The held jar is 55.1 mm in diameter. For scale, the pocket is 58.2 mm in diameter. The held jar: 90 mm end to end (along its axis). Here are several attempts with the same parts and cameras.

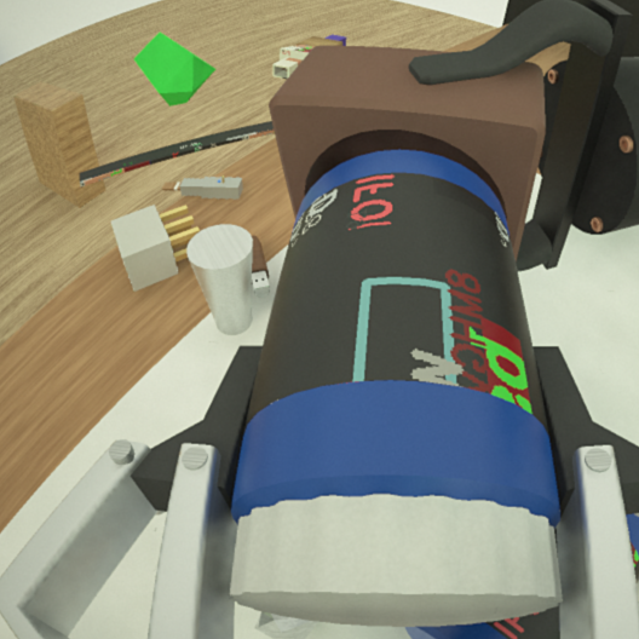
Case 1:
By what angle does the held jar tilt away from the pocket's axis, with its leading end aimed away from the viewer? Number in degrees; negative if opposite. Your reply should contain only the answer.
8.8
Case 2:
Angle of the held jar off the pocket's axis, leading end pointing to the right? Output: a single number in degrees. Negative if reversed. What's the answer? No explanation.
-8.9
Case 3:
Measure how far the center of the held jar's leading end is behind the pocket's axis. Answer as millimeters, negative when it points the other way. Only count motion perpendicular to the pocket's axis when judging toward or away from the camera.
-3

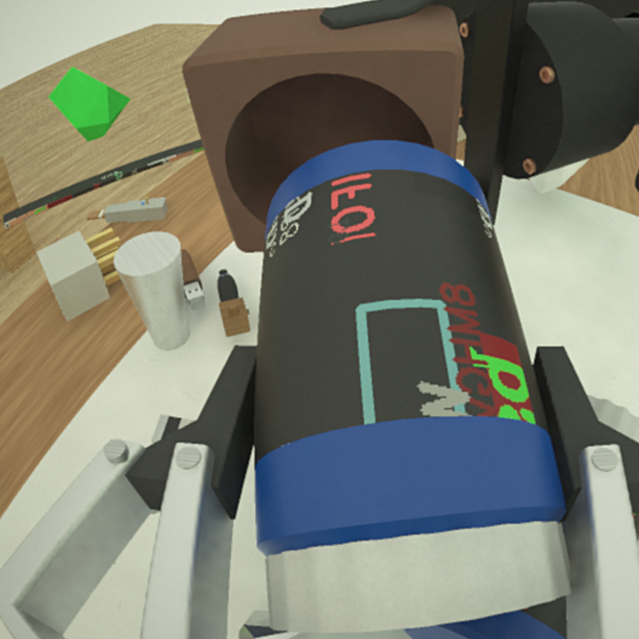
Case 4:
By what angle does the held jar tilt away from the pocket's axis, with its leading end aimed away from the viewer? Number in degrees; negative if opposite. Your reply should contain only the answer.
-3.4
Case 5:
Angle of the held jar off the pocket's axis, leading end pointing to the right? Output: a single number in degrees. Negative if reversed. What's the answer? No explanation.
-7.5
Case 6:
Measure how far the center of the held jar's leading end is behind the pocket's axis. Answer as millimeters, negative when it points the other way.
3

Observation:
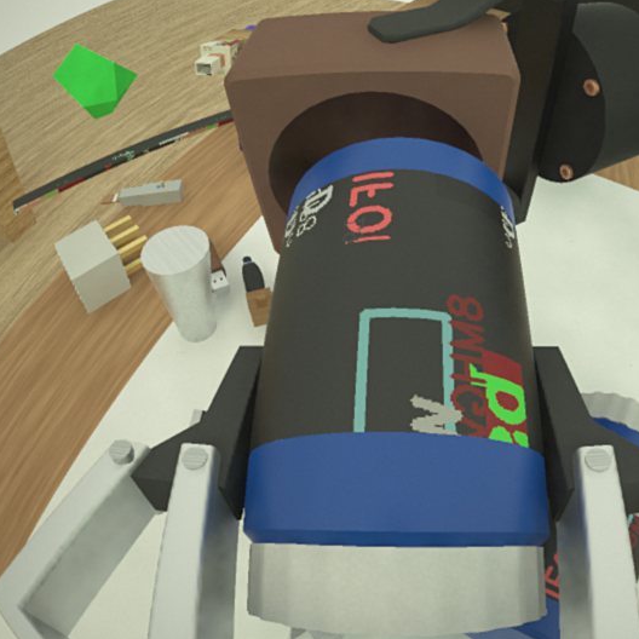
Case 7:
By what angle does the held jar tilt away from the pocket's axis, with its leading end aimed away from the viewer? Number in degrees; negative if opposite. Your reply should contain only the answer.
-2.1
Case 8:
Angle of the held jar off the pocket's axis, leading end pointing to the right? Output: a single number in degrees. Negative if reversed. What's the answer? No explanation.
0.1

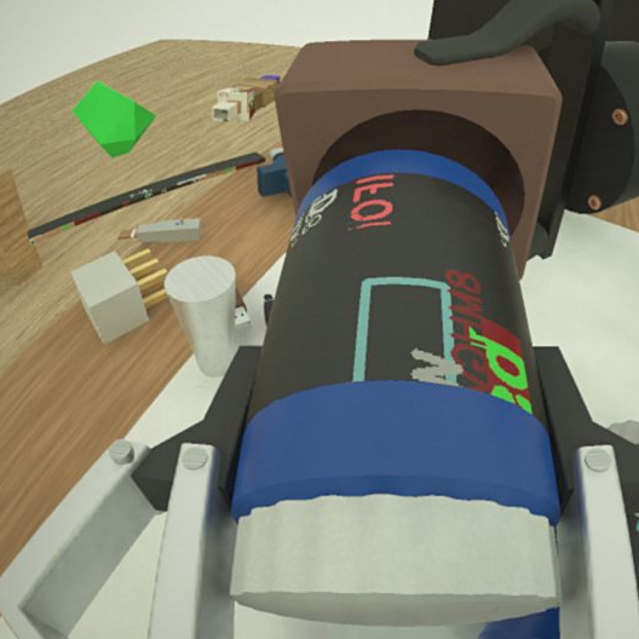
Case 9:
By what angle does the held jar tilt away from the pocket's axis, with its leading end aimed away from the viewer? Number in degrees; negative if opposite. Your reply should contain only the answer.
1.6
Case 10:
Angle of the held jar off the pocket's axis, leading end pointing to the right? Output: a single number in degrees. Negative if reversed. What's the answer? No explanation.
-0.3
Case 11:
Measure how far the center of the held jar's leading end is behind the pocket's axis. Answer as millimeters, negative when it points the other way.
4

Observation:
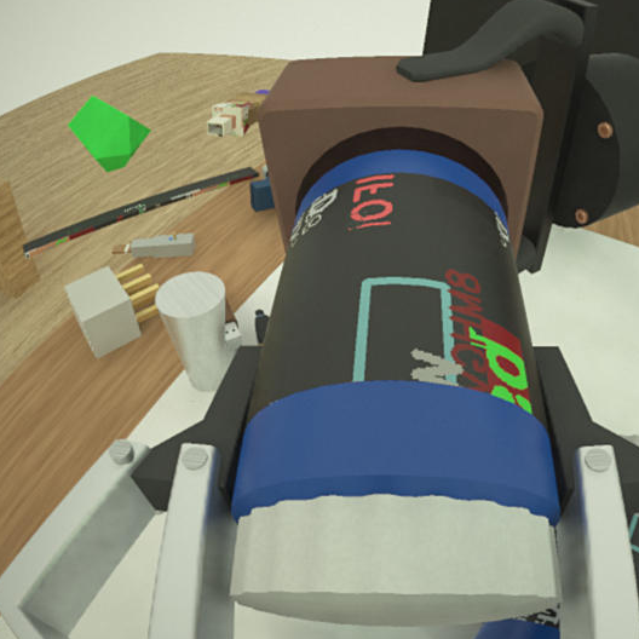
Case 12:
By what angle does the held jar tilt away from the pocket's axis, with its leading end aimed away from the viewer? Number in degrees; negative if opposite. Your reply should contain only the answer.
0.0
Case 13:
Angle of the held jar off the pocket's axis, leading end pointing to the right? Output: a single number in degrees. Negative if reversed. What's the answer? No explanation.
0.0
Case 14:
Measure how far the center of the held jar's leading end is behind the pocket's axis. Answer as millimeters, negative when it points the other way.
0

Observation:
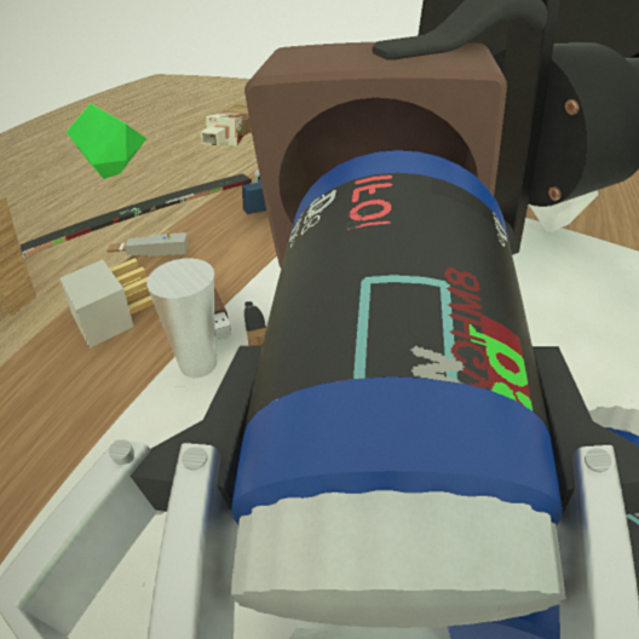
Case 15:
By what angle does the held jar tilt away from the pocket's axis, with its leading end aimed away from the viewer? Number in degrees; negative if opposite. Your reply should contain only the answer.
-2.0
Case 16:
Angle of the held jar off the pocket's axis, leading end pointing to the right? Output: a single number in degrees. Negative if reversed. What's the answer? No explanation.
0.1
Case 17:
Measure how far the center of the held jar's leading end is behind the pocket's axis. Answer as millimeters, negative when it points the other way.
3

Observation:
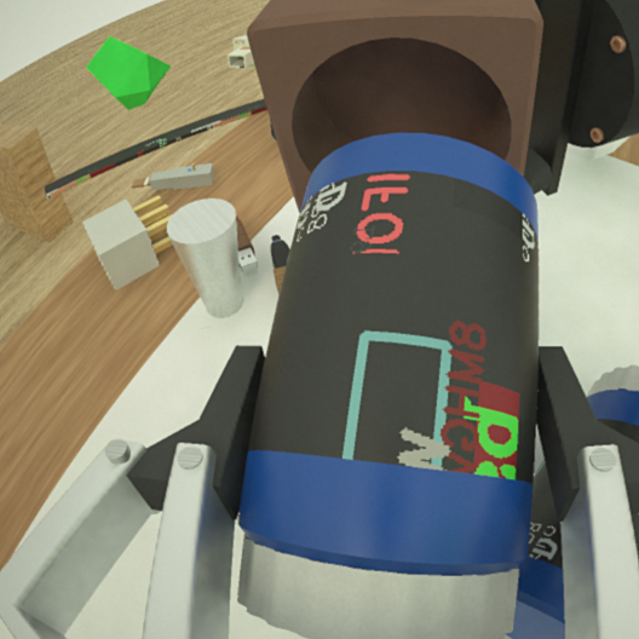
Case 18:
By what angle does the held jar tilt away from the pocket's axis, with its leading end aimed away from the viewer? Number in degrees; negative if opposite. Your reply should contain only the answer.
-10.5
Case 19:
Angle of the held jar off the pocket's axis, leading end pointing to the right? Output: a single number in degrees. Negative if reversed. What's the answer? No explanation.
2.8
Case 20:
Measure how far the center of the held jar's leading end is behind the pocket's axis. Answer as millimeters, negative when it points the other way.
5

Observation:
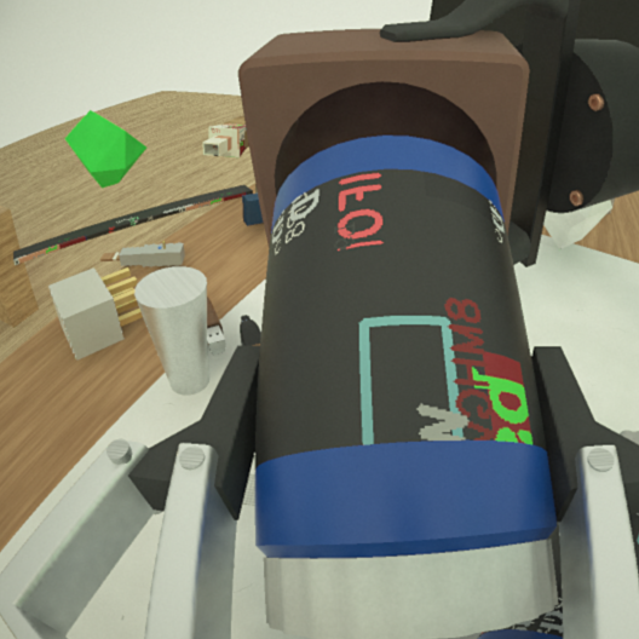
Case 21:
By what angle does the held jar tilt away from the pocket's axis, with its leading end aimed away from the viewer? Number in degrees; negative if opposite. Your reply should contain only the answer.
-18.1
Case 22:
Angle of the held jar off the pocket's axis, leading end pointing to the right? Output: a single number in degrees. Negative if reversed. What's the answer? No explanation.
-5.7
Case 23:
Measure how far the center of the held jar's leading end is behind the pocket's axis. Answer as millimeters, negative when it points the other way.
2
